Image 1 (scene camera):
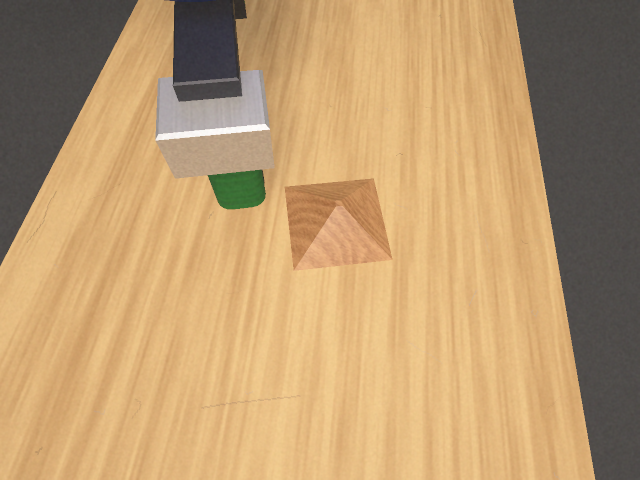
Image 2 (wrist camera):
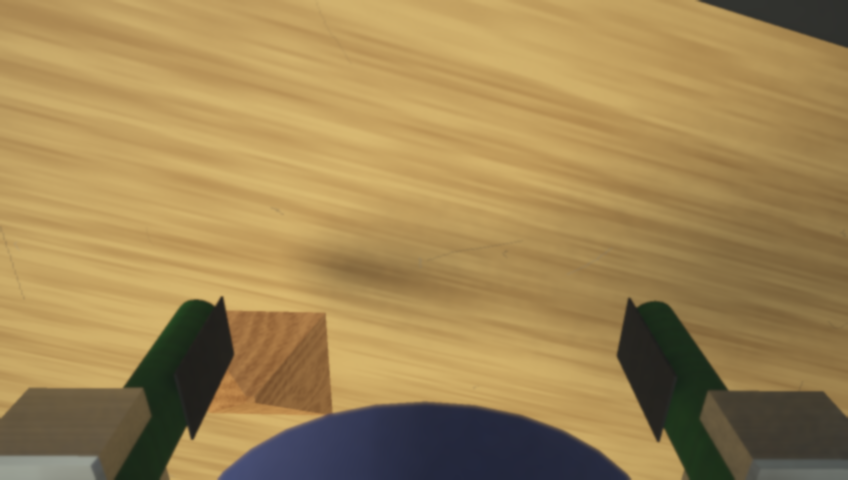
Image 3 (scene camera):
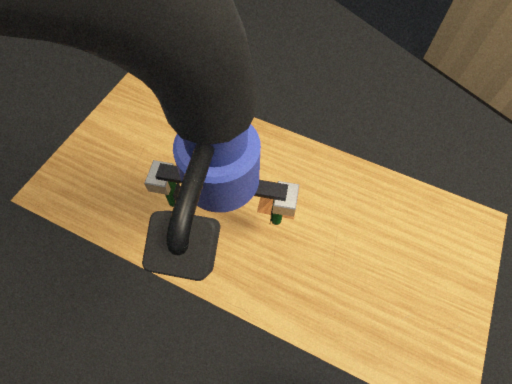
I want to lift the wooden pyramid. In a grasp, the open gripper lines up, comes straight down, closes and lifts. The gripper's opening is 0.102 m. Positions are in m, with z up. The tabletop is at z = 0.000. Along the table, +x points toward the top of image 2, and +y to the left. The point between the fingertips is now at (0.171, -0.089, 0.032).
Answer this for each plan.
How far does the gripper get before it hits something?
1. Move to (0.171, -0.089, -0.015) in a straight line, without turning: About 0.032 m
